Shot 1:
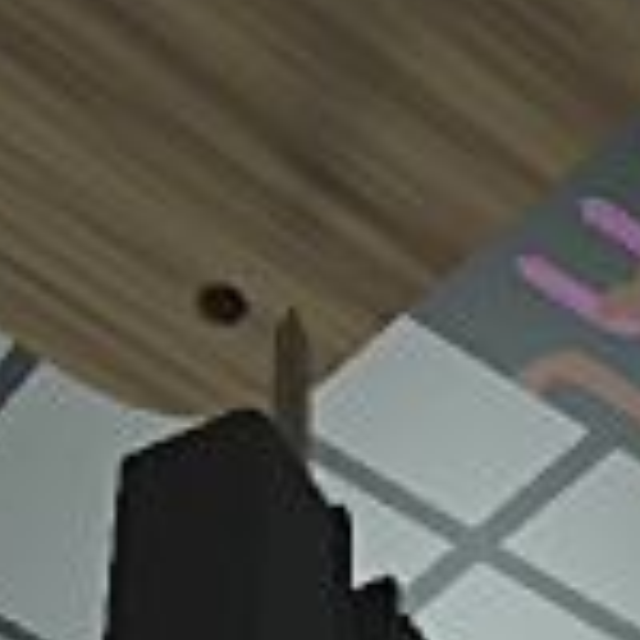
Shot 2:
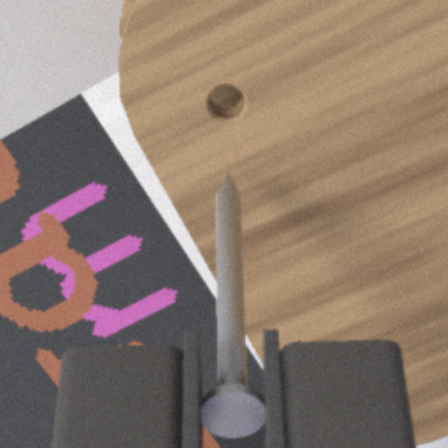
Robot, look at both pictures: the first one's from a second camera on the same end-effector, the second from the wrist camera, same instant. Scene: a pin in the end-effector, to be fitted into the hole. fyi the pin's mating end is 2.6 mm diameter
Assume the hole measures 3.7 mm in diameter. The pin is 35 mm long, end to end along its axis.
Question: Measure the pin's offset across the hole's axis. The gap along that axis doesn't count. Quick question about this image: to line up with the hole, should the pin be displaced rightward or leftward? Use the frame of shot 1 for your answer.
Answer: It should be displaced leftward.
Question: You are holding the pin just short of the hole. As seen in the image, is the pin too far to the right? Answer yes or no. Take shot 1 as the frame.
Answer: Yes
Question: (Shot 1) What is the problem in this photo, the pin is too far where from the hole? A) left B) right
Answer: B
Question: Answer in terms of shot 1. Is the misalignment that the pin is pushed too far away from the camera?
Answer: No
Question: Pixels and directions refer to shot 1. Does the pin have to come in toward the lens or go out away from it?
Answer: out
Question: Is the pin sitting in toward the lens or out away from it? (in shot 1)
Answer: in
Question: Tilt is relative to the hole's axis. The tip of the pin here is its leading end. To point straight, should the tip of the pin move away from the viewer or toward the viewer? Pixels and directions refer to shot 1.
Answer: toward
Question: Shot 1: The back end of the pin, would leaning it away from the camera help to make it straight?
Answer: Yes
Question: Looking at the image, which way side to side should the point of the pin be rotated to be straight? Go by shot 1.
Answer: Right
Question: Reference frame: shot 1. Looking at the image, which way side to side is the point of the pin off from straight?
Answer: Left
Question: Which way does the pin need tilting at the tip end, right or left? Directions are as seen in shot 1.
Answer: Right
